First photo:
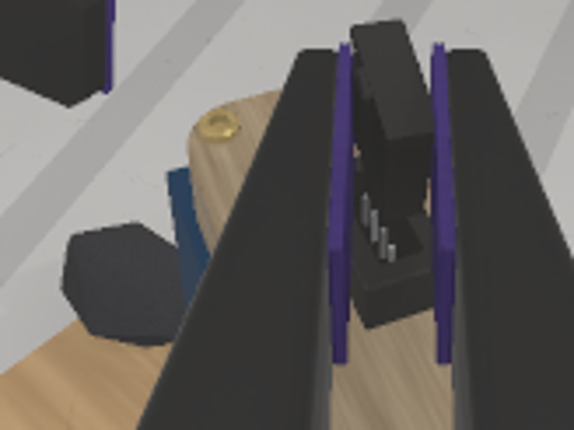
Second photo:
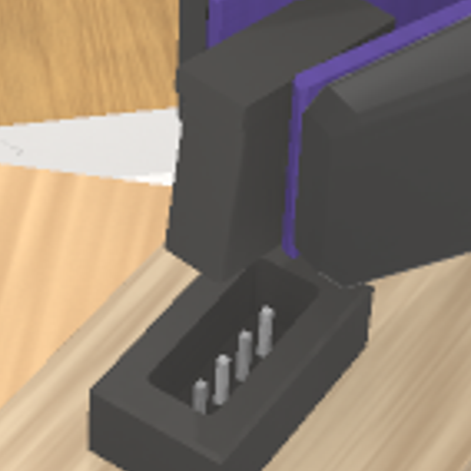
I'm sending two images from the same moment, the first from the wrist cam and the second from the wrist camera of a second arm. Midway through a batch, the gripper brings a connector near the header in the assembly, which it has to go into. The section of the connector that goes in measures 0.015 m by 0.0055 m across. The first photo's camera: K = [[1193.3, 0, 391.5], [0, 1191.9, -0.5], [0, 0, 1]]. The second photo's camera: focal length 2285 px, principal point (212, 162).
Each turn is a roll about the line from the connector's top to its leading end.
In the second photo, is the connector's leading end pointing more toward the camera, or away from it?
Away
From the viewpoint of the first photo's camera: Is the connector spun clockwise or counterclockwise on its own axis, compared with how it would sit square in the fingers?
Counterclockwise
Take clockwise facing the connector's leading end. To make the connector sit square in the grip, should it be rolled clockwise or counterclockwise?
Counterclockwise
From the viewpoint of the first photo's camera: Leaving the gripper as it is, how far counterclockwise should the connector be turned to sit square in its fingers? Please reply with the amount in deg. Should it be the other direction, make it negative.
-14
